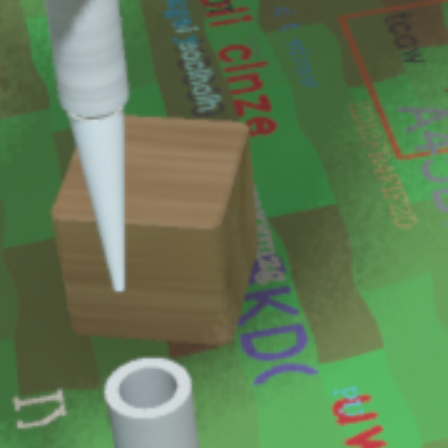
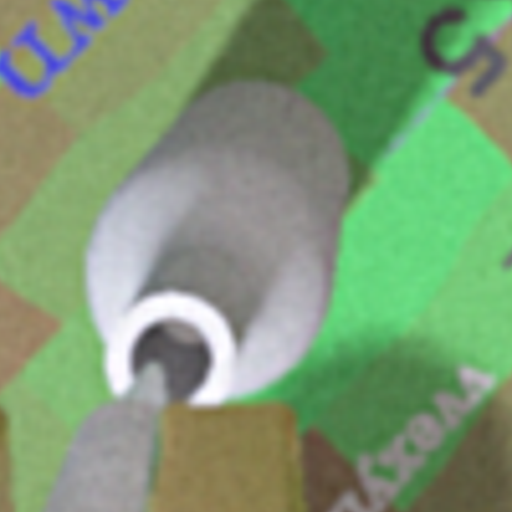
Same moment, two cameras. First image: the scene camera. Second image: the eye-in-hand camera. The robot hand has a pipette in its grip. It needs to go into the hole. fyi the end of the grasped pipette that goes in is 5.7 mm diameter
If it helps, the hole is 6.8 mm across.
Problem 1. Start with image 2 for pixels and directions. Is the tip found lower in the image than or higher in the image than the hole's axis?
Higher

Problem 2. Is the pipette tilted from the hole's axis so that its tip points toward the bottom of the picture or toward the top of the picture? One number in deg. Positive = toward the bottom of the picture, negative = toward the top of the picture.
0

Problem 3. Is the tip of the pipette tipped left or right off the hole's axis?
Left

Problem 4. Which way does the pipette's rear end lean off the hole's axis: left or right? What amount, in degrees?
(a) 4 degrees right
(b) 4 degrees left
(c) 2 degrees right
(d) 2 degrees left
c
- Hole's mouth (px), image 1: [148, 387]
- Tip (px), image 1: [119, 288]
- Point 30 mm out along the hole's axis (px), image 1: [116, 179]
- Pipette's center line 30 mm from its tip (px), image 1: [88, 52]
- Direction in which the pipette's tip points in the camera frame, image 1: [0.04, 0.70, 0.71]
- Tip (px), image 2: [154, 370]
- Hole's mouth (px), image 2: [170, 360]
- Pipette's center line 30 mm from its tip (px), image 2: [119, 477]
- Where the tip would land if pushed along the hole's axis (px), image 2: [172, 332]
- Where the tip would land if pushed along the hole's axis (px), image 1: [134, 380]

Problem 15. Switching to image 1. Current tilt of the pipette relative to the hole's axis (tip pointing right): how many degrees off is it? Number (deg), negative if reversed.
-1
